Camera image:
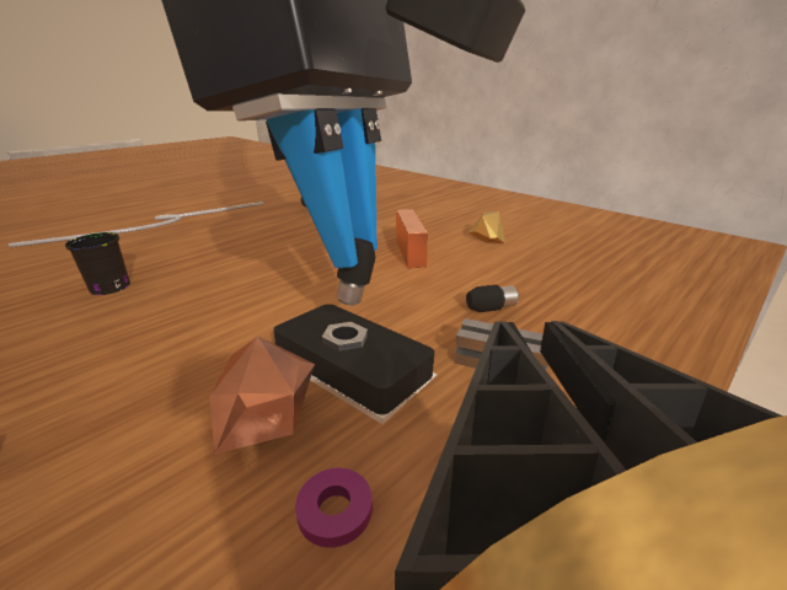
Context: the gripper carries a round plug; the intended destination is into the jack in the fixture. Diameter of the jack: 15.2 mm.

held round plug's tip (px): (347, 301)
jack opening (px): (345, 332)
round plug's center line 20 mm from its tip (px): (355, 268)
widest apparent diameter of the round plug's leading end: 18 px
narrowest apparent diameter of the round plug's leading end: 6 px
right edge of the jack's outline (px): (358, 332)
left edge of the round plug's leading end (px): (339, 299)
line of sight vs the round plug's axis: 69 deg
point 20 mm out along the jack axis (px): (344, 301)
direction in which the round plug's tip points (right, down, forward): [-0.25, 0.92, 0.31]
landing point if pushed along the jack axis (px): (348, 327)
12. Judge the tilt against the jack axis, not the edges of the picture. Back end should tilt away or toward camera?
toward
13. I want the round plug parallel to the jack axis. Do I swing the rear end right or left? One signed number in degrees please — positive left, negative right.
13
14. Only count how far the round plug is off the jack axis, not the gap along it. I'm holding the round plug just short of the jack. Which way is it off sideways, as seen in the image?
Right.
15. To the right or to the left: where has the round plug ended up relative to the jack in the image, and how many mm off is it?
To the right, 2 mm
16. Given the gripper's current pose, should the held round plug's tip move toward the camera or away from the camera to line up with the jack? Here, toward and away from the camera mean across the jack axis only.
toward
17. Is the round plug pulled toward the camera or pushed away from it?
pushed
